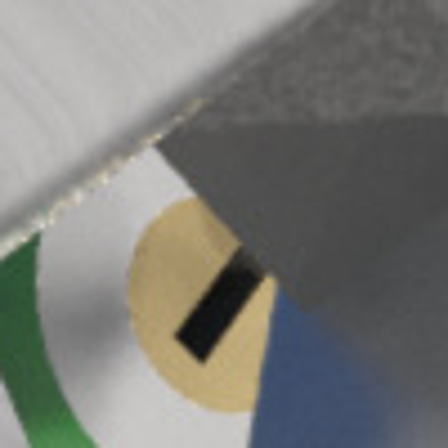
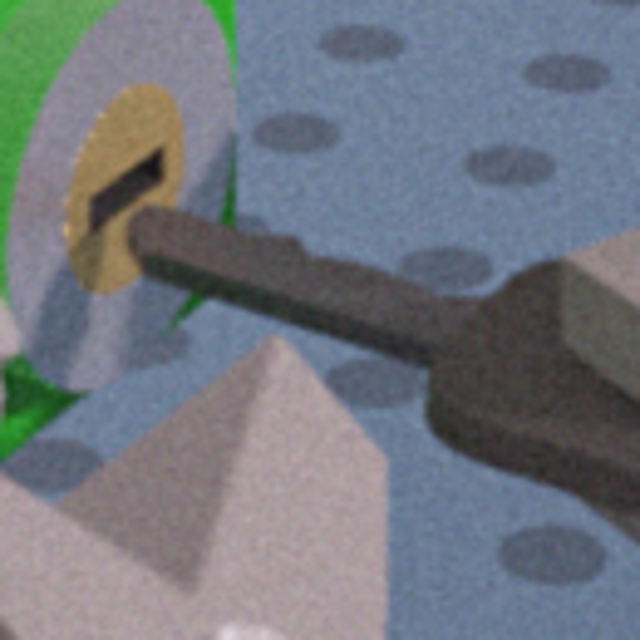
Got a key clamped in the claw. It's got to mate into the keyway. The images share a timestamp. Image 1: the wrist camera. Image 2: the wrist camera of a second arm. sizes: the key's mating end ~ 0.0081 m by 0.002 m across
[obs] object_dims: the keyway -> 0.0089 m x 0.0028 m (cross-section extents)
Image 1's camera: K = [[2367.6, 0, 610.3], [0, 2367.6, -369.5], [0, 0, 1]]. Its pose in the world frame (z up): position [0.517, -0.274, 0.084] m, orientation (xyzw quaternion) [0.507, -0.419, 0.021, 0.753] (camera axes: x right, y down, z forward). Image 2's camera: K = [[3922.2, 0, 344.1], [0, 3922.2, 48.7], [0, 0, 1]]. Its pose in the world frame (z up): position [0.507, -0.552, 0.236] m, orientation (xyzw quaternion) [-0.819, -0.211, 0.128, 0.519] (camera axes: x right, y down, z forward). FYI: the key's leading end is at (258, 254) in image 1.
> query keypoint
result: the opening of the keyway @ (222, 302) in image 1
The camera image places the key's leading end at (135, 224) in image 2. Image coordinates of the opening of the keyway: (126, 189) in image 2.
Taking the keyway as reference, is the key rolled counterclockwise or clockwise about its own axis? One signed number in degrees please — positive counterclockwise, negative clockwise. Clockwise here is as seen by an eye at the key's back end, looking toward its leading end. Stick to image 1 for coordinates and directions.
0
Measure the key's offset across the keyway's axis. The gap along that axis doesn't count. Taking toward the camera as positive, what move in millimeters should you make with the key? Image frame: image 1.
2.3 mm
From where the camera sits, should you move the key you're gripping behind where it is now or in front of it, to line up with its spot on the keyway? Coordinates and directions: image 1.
In front
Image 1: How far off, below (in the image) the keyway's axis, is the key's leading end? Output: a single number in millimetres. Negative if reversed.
-1.6
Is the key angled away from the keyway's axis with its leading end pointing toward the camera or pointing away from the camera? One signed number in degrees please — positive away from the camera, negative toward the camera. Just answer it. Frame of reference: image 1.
3
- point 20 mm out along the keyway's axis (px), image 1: (413, 199)
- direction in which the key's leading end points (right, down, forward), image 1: [-0.62, 0.49, 0.62]
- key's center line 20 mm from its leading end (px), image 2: (414, 313)
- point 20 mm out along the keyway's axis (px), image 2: (397, 266)
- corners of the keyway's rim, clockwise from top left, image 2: (87, 197), (163, 143), (163, 181), (88, 236)
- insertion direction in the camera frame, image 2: [-0.86, -0.22, 0.45]
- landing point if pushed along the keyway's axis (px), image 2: (103, 214)
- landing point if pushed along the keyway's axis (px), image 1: (236, 266)
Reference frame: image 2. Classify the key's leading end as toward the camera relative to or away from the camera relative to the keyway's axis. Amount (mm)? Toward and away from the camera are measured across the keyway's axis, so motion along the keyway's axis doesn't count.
1.9 mm toward
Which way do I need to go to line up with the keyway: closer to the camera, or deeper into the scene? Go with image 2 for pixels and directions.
Deeper into the scene.
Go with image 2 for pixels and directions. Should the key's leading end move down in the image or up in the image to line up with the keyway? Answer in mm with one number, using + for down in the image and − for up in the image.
-2.0
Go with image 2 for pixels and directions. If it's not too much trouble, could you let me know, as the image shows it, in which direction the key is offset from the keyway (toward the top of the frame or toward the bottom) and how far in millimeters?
Toward the bottom of the frame, 2.0 mm
